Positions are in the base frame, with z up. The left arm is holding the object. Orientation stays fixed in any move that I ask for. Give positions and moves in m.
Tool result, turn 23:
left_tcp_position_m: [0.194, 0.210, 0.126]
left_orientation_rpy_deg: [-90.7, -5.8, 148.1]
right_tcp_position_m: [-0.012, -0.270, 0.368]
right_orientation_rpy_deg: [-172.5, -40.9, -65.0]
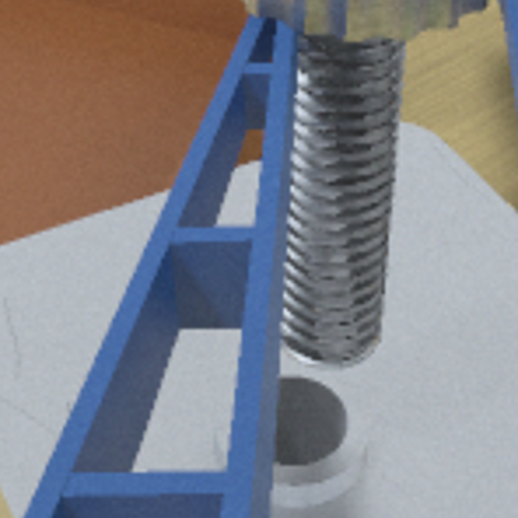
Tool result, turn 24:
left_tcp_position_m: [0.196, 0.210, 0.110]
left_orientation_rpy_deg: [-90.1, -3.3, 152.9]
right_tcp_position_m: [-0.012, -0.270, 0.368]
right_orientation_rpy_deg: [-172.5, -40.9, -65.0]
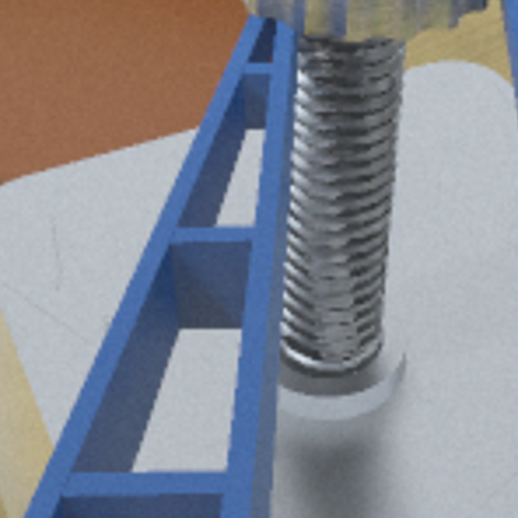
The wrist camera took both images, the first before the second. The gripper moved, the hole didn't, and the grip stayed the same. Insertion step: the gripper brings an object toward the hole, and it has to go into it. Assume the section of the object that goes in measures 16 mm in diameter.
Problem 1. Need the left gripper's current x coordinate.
0.196
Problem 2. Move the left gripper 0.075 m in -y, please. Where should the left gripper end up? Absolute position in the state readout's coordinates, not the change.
[0.196, 0.135, 0.110]
